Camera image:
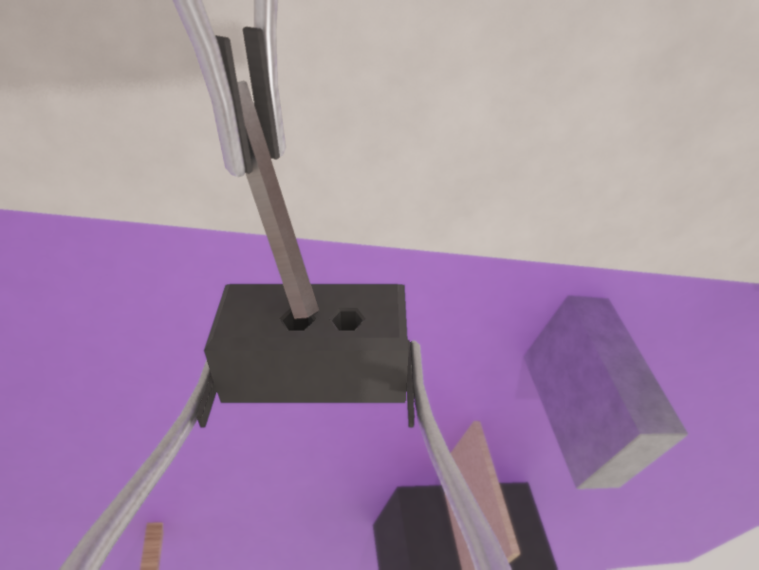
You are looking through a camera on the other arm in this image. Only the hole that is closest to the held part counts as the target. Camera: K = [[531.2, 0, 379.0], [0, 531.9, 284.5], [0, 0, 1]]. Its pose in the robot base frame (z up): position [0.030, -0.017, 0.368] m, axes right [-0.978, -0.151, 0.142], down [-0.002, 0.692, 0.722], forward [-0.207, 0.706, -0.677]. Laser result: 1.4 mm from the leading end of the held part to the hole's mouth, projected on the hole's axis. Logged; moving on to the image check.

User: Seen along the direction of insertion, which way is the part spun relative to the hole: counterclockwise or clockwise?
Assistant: It's spun clockwise.
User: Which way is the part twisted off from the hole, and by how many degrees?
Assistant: Clockwise, 12°
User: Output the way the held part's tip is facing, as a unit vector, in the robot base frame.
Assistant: [-0.31, 0.86, 0.41]
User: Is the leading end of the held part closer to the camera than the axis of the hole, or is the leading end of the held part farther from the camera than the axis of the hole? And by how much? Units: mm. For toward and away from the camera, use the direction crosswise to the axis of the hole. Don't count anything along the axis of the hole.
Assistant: 0.3 mm farther
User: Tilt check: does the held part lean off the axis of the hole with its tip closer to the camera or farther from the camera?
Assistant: closer
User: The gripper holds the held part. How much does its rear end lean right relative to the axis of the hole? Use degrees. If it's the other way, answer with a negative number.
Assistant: -10
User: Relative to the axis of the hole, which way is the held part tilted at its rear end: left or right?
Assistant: left
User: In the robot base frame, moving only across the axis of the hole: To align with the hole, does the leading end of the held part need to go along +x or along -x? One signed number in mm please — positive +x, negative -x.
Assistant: 2.6
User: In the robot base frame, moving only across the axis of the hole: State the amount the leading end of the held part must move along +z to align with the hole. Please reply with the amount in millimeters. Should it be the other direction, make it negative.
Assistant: 0.5
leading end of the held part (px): [306, 313]
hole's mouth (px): [297, 318]
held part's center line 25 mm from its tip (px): [279, 231]
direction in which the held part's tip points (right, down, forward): [0.23, 0.89, 0.39]
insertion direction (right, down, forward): [0.00, 0.75, 0.66]
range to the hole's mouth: 15.3 cm
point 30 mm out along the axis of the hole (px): [285, 232]
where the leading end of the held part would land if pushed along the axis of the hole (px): [306, 316]
